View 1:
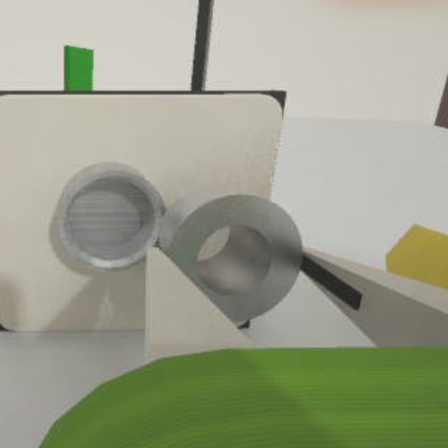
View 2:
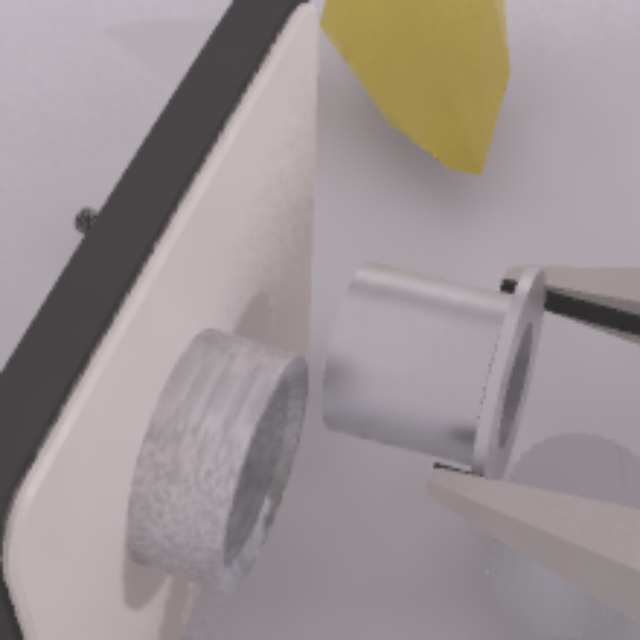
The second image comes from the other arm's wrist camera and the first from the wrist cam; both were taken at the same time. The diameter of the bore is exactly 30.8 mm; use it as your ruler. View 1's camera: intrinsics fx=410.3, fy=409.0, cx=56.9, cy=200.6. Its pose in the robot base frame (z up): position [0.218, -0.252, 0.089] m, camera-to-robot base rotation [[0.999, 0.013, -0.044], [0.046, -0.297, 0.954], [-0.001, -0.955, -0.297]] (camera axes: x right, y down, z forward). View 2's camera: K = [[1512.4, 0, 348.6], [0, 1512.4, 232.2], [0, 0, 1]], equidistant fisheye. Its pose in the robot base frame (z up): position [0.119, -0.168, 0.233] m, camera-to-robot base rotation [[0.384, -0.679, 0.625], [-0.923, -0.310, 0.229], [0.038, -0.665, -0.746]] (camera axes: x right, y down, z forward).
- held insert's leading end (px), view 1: [199, 231]
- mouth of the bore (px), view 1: [112, 223]
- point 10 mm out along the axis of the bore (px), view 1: [117, 233]
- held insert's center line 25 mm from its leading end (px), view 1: [230, 257]
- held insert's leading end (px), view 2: [351, 346]
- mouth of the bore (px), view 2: [265, 475]
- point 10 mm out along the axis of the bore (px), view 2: [327, 495]
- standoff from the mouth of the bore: 4 mm
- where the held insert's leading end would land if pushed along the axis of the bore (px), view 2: [330, 340]
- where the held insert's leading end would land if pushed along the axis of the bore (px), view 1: [195, 228]

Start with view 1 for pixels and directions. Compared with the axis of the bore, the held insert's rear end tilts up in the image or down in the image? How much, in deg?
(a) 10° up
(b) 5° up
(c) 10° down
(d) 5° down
b

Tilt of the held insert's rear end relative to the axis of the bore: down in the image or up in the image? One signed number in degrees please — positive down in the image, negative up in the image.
-5

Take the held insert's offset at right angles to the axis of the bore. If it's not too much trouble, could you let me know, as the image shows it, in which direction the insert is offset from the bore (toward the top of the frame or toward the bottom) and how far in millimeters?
Toward the bottom of the frame, 2 mm

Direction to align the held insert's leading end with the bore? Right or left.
left

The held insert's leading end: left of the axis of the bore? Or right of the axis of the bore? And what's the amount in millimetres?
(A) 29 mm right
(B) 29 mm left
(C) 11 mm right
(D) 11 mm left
A
